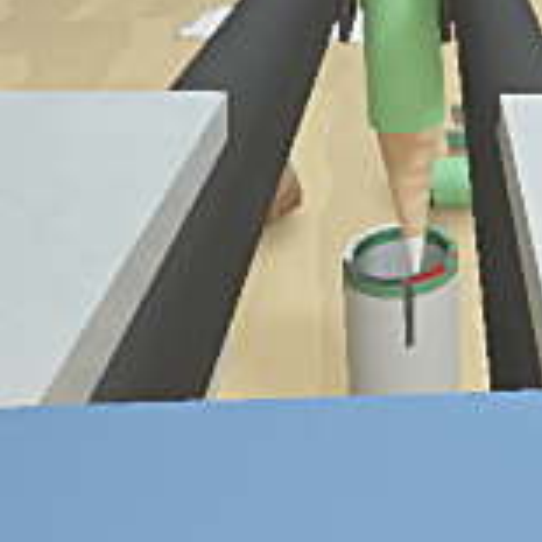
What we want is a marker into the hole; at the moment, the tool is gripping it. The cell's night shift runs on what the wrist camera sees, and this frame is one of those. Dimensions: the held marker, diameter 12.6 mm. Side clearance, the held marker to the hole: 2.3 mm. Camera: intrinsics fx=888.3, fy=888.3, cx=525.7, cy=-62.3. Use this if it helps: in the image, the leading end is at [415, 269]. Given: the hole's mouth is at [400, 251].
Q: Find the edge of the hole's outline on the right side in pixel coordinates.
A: [448, 247]

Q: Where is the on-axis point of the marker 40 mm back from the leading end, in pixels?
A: [402, 39]

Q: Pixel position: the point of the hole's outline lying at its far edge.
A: [400, 226]

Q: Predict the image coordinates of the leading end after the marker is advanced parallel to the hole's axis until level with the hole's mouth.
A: [416, 278]

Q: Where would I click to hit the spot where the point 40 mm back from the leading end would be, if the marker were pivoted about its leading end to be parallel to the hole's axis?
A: [408, 41]

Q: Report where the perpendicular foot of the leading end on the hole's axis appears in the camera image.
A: [400, 242]

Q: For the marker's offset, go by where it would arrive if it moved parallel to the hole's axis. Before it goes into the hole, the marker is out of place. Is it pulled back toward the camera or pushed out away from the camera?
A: Pulled back

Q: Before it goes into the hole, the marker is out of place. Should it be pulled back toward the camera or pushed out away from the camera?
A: Pushed out

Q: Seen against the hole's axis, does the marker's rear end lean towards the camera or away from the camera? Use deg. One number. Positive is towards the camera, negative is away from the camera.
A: -2

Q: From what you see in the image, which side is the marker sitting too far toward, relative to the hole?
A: The right

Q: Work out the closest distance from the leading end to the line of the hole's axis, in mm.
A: 9.4 mm
